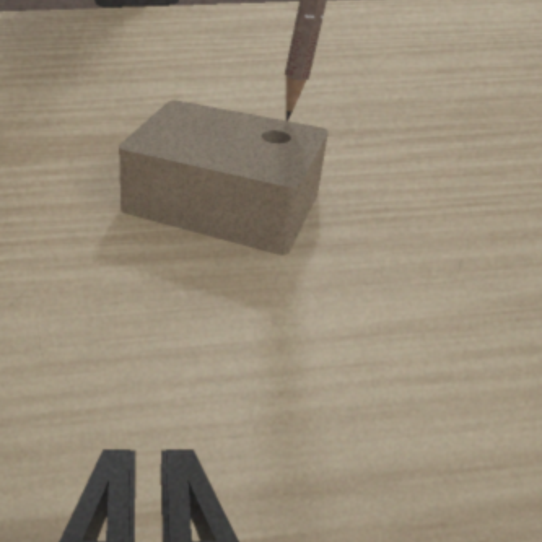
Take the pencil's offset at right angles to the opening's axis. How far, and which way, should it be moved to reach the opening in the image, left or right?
3.4 mm left
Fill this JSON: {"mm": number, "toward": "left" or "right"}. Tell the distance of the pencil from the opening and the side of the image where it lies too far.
{"mm": 3.4, "toward": "right"}
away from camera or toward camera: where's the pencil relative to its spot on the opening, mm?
away from camera, 15.0 mm
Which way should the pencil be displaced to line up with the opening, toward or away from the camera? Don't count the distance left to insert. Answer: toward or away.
toward
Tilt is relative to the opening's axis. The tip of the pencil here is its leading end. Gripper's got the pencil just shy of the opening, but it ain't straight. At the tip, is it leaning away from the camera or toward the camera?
Toward
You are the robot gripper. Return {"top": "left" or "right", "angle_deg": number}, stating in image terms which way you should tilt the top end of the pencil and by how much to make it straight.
{"top": "left", "angle_deg": 5}
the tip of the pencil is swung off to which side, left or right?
left
